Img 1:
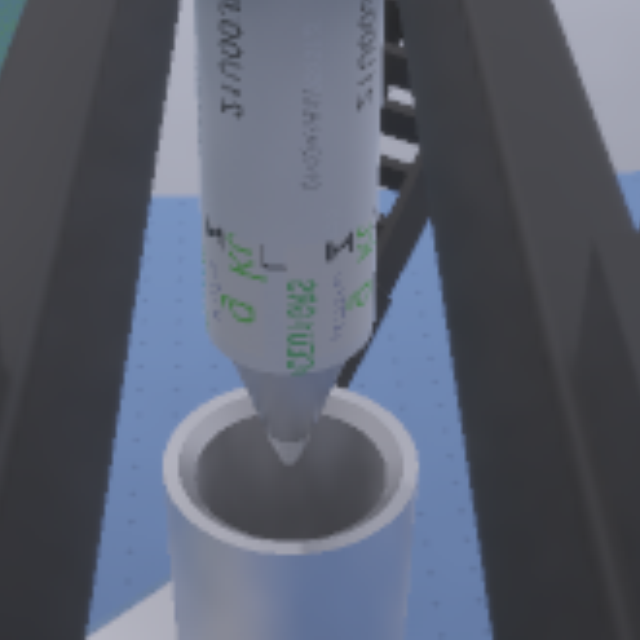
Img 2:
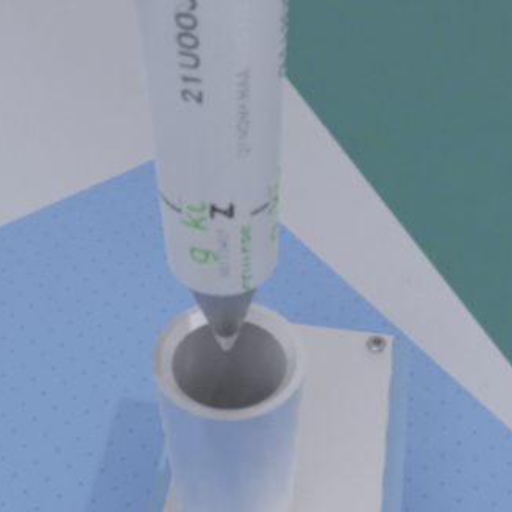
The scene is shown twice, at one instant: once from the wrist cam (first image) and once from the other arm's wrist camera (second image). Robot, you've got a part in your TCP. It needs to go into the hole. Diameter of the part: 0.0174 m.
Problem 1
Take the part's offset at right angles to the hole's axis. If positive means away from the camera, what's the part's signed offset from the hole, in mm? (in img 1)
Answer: -1.0 mm
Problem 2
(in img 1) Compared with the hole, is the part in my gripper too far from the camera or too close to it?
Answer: It's too close to the camera.
